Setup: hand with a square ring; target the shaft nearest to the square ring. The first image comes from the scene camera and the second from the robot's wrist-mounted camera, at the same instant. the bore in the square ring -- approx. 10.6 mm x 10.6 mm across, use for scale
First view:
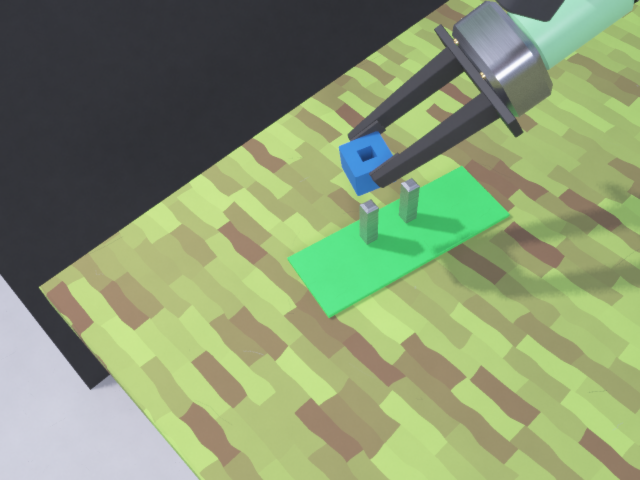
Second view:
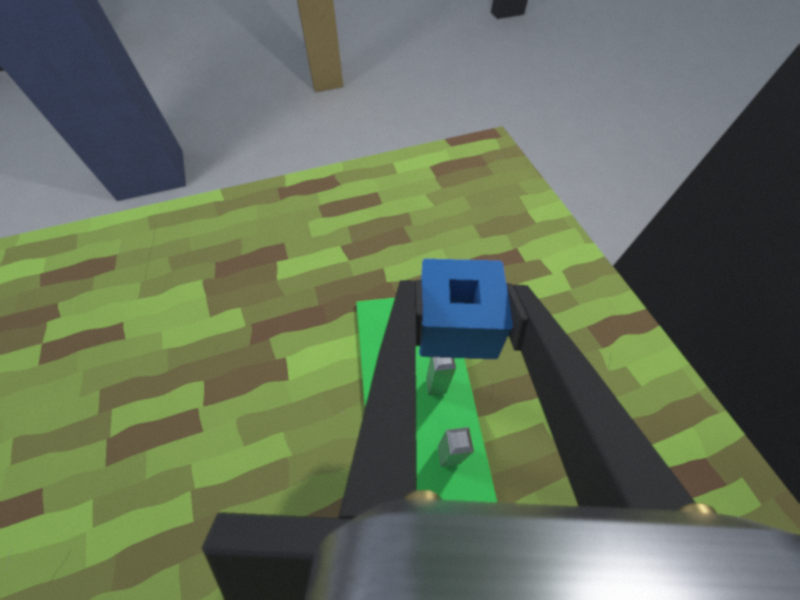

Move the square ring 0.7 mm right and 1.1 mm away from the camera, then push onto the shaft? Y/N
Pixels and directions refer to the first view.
No. That move goes the wrong way. Swing the square ring's top 4° right and 3° away from the camera, pivoting on its leading end. Turn it 10° counterclockwise, as seen from its top. Shift the square ring 0.7 mm right and 1.1 mm towards the camera. Then slide it straight on.
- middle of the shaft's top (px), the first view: (369, 204)
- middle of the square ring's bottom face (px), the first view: (368, 173)
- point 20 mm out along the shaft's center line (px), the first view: (369, 187)
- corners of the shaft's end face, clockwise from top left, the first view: (363, 203), (370, 200), (375, 205), (368, 209)
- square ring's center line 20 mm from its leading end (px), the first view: (367, 155)
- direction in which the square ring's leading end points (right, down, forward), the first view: [0.12, 0.53, 0.84]
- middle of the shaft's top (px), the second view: (444, 357)
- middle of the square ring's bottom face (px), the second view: (457, 324)
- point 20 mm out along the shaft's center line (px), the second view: (449, 339)
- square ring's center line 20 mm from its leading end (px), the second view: (463, 294)
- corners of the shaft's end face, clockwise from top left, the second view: (436, 352), (449, 351), (451, 363), (439, 364)
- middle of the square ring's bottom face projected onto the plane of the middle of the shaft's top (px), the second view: (447, 357)
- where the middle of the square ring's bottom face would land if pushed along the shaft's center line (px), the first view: (368, 203)
